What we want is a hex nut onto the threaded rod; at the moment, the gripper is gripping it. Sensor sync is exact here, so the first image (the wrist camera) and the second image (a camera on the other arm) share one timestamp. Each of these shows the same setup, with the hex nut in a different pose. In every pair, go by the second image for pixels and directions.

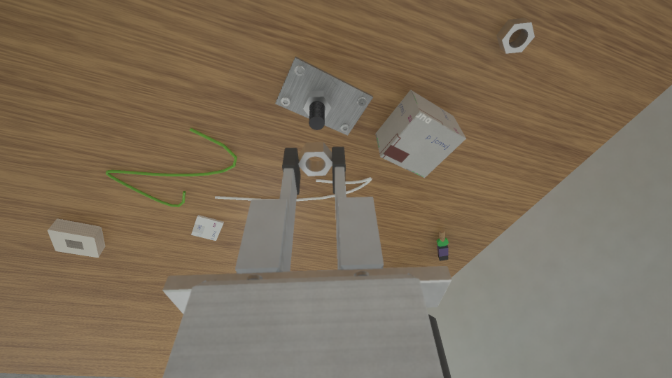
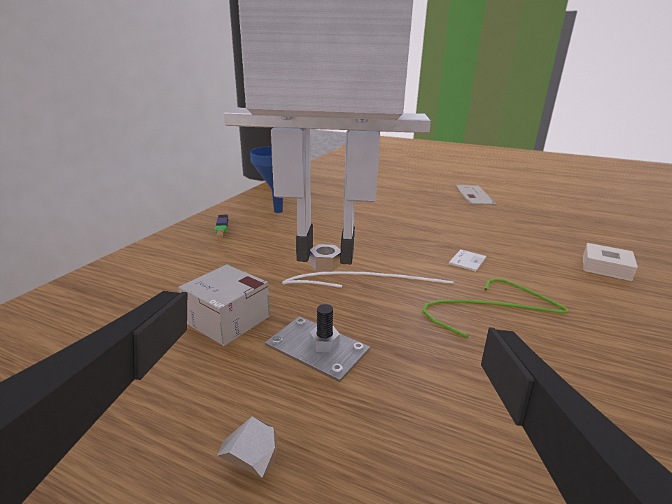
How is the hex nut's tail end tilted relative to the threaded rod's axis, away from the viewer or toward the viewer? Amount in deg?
0°
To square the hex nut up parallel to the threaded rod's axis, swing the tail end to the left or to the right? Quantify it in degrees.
0°

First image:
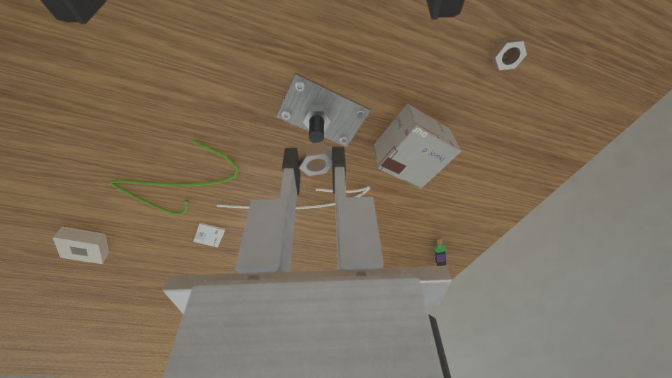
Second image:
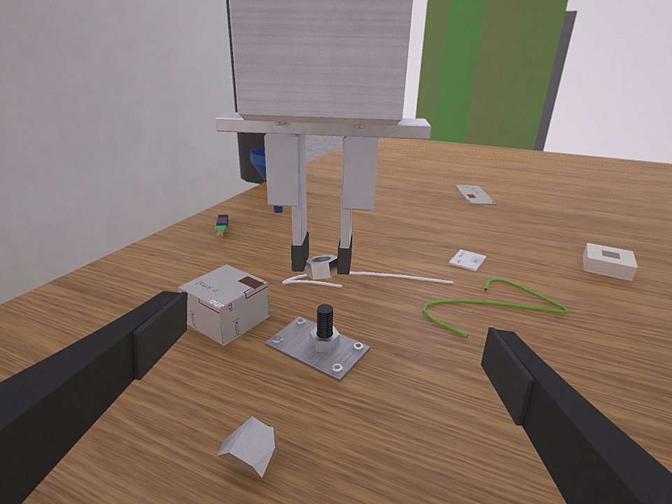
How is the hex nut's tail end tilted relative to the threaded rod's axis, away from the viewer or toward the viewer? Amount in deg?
Away, 12°
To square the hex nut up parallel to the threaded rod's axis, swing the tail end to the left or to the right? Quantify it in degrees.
Right, 9°
